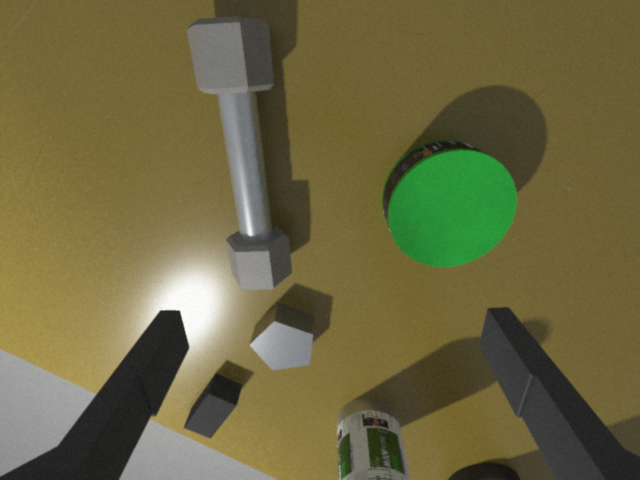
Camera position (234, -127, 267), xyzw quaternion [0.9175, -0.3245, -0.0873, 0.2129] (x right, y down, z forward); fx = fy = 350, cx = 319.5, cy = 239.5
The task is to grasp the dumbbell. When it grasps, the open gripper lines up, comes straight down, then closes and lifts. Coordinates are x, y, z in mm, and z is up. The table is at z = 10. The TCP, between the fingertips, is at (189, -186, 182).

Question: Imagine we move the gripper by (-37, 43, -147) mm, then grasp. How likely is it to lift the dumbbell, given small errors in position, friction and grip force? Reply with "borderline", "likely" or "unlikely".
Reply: borderline

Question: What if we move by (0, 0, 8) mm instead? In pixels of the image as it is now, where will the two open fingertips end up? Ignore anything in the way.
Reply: (175, 346) and (493, 345)

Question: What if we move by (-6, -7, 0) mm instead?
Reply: (191, 351) and (477, 350)

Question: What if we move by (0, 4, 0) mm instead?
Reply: (174, 320) and (475, 318)

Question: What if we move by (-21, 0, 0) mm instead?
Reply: (144, 359) and (423, 358)
